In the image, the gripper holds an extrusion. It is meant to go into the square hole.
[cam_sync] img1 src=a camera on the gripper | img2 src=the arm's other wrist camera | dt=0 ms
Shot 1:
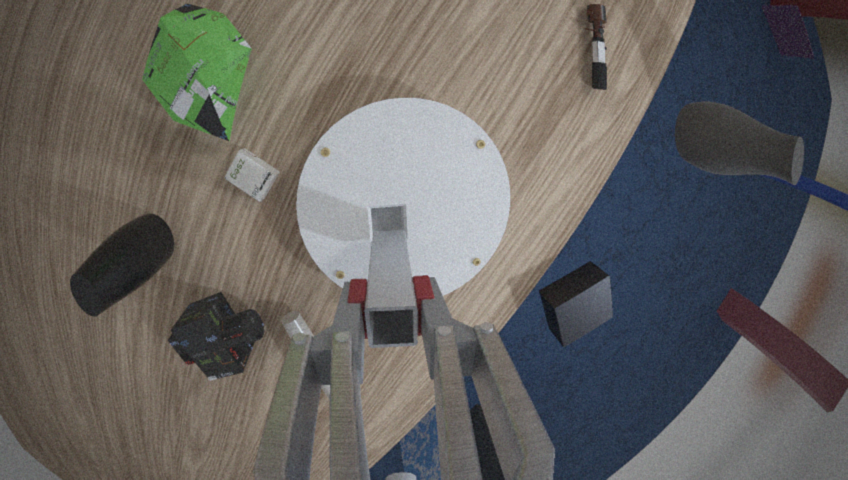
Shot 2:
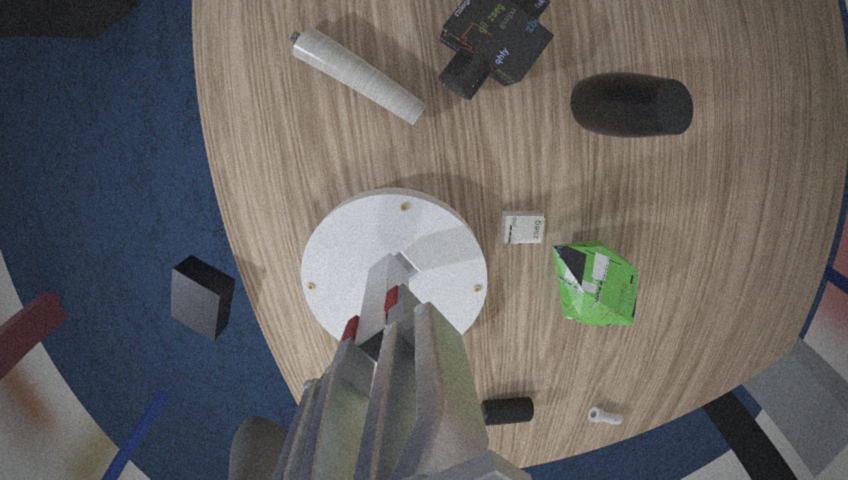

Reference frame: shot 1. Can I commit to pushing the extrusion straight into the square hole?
No. Tilt the extrusion's tail end 3 degrees right, pivoting on its leading end. Move the extrusion 1.7 mm right and 9.4 mm to the near side. Then guide it straight in.
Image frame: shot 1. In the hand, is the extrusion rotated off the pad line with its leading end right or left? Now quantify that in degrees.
Right, 1 degree
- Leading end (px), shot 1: (389, 245)
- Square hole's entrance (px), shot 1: (388, 223)
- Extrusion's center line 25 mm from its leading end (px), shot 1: (389, 263)
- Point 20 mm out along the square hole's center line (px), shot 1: (390, 234)
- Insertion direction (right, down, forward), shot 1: [-0.17, -0.38, 0.91]
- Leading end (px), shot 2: (388, 271)
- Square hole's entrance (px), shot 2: (398, 271)
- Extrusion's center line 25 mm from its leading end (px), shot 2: (387, 288)
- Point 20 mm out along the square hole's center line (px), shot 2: (396, 284)
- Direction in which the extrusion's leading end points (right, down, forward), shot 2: [-0.07, -0.34, 0.94]
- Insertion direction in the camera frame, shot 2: [-0.02, -0.37, 0.93]
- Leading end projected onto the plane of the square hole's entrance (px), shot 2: (390, 261)
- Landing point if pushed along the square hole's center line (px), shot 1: (388, 237)
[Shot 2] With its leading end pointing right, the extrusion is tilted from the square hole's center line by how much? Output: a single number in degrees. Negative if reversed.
-3
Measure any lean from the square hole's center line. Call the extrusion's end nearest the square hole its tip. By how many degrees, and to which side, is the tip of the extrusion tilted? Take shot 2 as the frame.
3° to the left
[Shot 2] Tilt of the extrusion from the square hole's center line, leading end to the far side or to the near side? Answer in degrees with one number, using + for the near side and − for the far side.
-2
